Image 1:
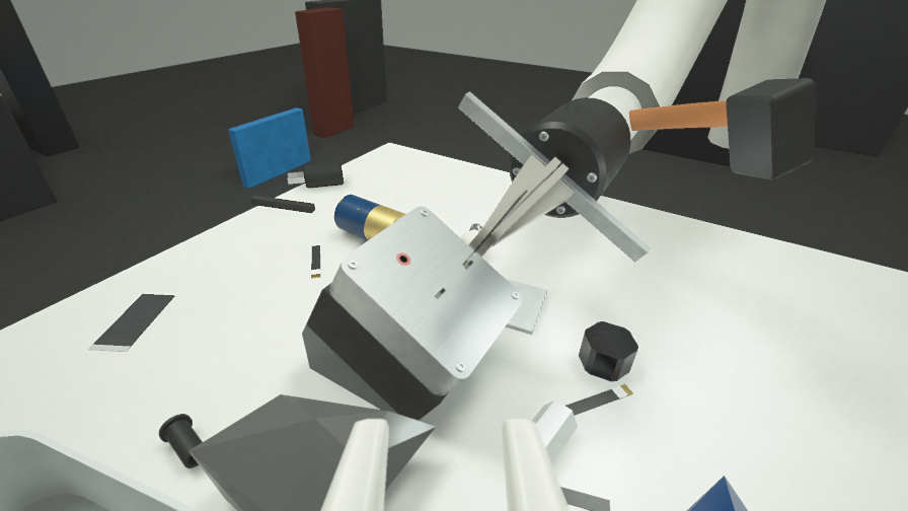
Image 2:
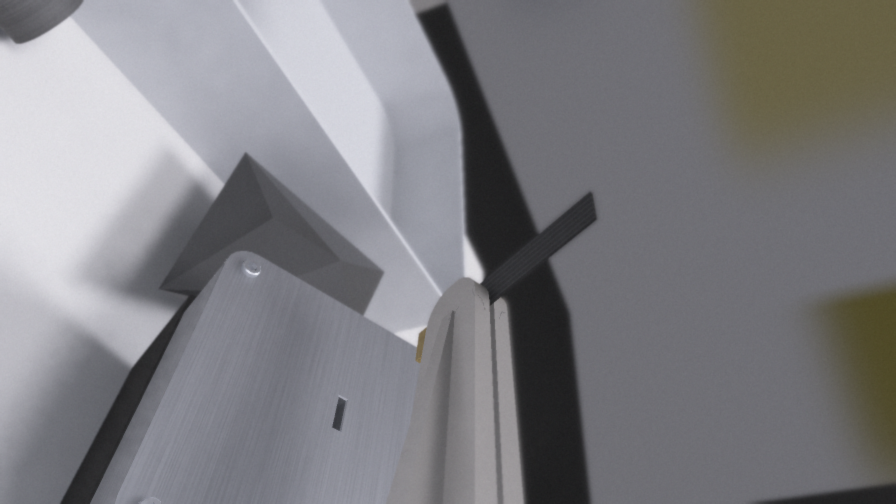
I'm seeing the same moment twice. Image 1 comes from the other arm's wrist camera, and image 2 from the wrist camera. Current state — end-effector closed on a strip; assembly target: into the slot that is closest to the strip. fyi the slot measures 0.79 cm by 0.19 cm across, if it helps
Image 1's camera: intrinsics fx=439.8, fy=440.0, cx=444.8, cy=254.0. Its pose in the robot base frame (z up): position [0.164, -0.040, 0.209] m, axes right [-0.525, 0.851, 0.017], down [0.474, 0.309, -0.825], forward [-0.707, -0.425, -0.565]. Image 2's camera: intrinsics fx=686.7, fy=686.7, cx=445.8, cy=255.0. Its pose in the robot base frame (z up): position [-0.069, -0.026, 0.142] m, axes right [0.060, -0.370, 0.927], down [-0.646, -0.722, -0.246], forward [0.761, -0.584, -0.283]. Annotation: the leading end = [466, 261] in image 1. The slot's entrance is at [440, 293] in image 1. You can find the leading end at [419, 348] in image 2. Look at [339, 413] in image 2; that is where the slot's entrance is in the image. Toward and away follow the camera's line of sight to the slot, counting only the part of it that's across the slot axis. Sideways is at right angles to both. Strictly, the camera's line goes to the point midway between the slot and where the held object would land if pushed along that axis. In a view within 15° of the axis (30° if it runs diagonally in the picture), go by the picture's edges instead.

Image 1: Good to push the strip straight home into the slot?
Yes. It's lined up and straight, so push it straight in.
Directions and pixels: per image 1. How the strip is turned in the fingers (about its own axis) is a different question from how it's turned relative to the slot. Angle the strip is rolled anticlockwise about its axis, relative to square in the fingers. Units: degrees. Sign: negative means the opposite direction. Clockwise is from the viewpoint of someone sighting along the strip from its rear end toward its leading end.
0
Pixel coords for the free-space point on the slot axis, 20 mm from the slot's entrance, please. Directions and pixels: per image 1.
[458, 271]
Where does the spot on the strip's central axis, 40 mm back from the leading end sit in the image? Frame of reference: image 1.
[515, 203]
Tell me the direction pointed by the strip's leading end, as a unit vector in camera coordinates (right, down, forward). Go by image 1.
[-0.43, 0.57, 0.70]
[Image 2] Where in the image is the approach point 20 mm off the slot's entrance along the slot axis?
[394, 368]
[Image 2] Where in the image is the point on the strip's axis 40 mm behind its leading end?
[568, 225]
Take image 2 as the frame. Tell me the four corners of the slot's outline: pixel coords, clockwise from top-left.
[339, 396], [346, 400], [340, 430], [332, 426]
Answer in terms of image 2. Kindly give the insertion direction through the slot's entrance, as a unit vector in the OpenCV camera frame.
[-0.63, 0.57, 0.53]
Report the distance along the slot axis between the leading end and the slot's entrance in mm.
28 mm
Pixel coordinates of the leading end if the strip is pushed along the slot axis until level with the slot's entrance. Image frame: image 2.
[339, 413]
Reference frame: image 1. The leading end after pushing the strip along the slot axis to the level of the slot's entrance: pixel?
[440, 293]
